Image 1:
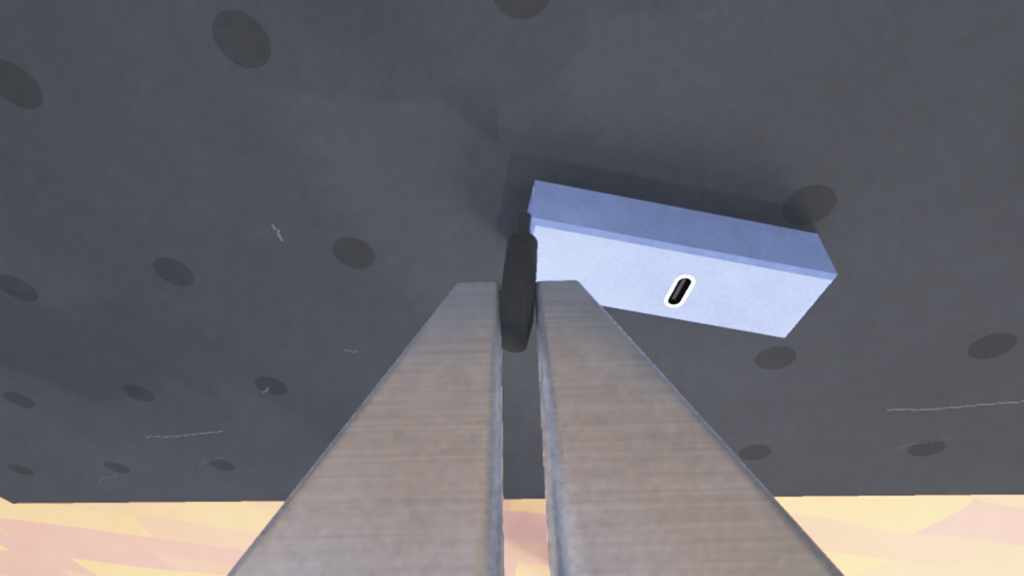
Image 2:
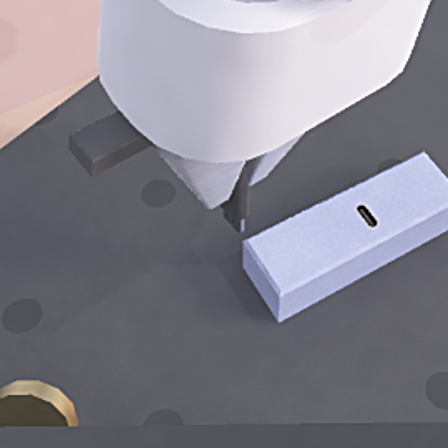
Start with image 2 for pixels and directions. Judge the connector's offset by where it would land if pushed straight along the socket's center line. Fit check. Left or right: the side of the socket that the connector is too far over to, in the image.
Left

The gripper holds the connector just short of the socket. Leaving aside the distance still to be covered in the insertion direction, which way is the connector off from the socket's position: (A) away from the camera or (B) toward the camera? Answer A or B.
B

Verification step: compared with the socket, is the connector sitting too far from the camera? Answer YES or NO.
NO

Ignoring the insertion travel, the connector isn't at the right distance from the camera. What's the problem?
It's too close to the camera.

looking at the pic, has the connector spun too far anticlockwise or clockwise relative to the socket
anticlockwise

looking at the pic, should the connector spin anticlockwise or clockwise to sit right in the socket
clockwise
